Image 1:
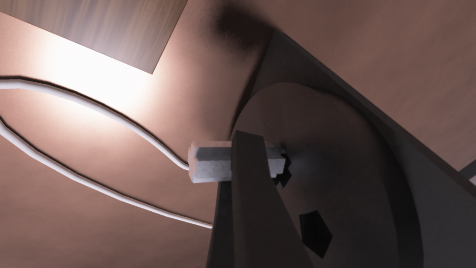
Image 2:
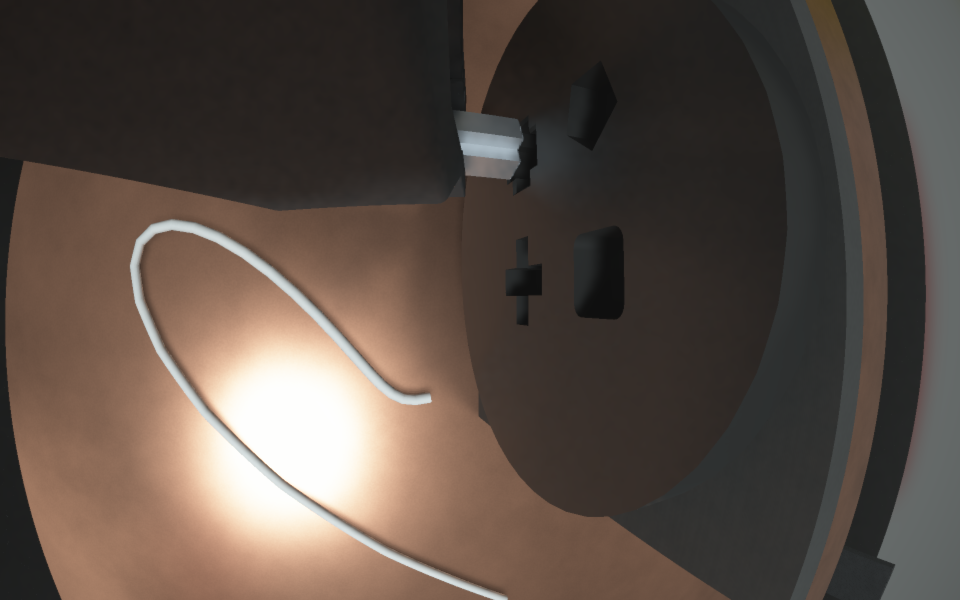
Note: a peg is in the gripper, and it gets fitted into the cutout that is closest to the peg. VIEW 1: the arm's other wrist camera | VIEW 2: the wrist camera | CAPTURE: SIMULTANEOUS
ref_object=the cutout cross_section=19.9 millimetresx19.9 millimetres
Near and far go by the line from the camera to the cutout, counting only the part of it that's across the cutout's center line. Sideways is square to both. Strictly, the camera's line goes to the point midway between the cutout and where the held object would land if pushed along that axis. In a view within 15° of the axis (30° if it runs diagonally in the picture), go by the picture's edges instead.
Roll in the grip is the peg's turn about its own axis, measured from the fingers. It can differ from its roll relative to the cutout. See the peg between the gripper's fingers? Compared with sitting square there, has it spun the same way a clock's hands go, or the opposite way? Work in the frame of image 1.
It has spun the opposite way to a clock's hands, by 24°.
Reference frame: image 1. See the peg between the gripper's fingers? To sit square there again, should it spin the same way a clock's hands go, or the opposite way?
It should spin the same way as a clock's hands, by 24°.
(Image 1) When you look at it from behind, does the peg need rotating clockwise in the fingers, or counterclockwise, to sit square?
clockwise
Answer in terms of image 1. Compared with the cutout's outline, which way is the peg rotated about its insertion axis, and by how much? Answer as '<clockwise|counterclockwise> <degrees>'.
counterclockwise 24
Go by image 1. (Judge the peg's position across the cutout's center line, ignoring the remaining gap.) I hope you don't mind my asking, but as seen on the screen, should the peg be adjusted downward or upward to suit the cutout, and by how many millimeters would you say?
Downward, 4 mm
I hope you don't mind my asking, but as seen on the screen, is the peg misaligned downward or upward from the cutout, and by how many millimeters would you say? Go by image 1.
Upward, 4 mm
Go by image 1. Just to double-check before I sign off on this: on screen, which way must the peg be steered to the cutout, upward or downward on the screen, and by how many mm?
Downward, 4 mm
